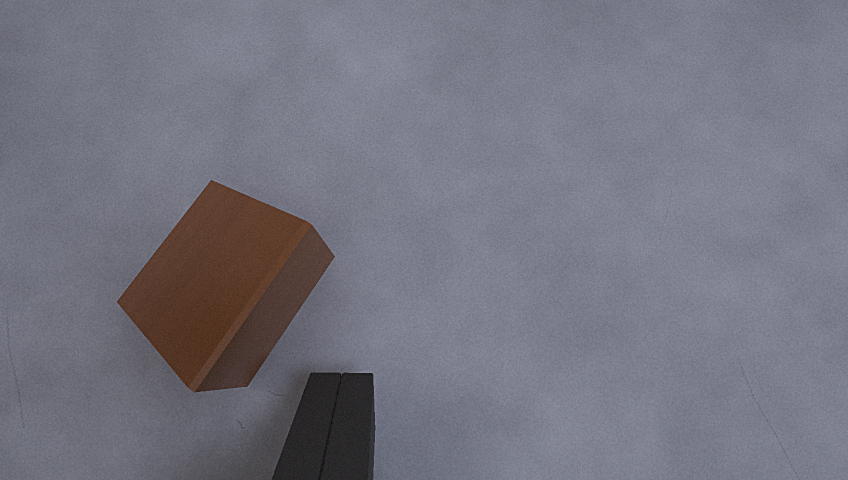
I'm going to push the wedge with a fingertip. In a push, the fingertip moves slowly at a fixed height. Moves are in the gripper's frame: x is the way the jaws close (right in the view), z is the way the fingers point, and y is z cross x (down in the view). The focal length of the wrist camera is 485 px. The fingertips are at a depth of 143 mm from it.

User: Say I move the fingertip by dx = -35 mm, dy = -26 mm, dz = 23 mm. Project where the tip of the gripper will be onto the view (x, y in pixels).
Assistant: (237, 283)

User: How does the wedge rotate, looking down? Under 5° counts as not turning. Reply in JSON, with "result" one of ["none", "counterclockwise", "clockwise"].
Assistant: {"result": "none"}
